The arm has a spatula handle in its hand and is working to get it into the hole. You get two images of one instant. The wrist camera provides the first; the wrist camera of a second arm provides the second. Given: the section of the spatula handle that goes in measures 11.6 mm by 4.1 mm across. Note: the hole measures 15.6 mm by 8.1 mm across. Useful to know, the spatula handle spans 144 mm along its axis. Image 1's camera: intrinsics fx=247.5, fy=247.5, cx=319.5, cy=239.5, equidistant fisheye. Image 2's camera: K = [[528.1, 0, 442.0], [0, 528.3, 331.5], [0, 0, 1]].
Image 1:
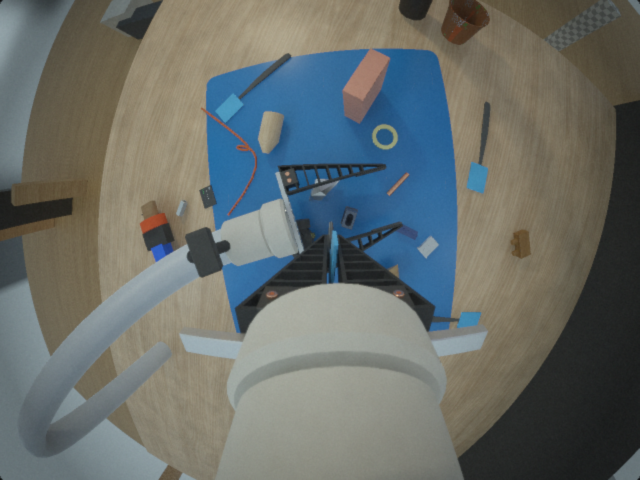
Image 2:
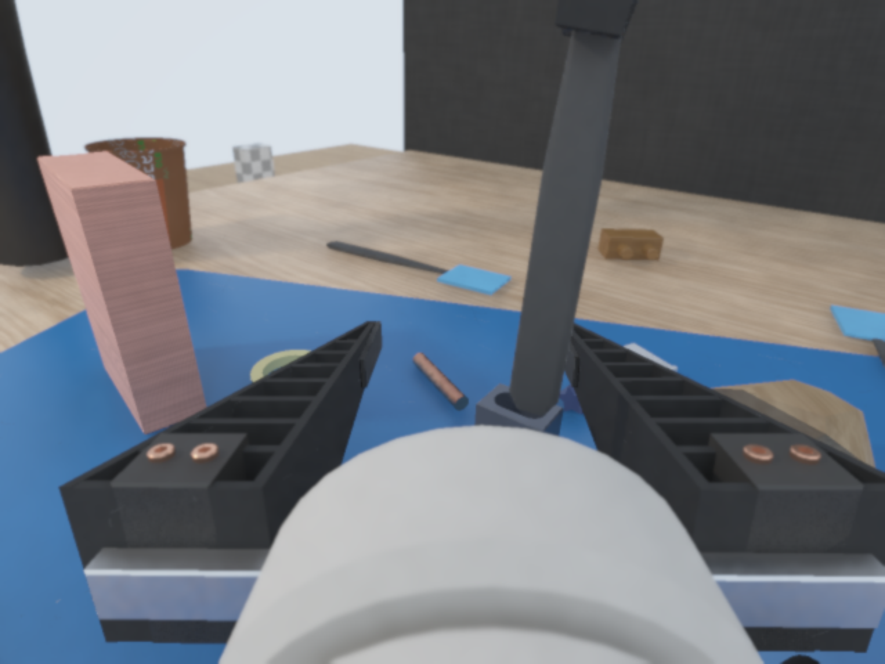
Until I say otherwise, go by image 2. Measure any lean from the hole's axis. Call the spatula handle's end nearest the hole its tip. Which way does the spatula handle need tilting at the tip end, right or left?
Right
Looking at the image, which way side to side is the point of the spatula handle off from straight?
Left
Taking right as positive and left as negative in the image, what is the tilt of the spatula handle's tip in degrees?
-2.1°
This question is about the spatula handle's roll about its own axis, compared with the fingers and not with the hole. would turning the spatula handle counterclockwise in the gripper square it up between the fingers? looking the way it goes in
yes
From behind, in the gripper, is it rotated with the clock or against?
with
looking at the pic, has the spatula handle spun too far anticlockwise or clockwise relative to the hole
anticlockwise
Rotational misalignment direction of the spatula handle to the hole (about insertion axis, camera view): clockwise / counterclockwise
counterclockwise
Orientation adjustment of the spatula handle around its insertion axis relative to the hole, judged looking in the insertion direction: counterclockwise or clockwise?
clockwise
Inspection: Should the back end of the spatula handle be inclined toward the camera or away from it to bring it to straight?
The back end should be inclined 4.9° toward the camera.
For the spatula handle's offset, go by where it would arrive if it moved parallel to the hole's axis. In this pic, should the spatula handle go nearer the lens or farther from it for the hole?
Farther
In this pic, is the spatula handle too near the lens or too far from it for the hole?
Too near
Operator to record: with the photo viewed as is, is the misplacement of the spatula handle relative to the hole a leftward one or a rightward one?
Rightward
